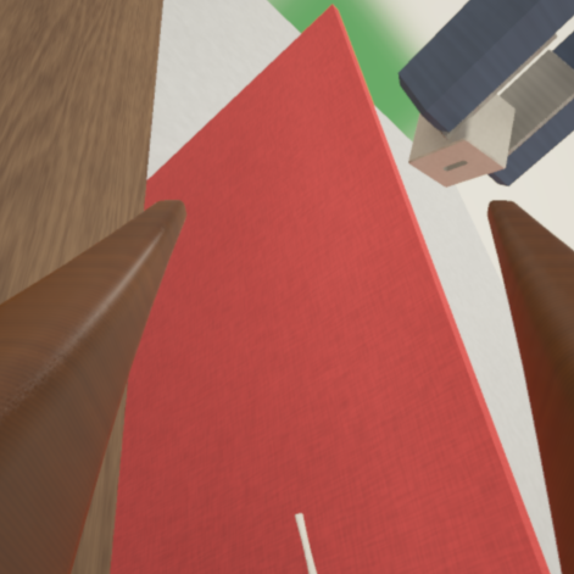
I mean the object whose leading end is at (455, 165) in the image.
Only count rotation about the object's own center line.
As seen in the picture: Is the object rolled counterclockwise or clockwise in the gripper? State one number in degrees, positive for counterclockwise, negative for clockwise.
12.5
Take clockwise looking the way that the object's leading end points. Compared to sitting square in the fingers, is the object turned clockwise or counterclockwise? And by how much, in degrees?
clockwise, 12.5°
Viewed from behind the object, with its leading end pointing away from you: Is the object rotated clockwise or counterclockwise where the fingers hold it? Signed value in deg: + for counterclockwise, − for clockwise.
-12.5
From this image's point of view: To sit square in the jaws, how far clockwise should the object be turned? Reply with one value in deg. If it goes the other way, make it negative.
12.5
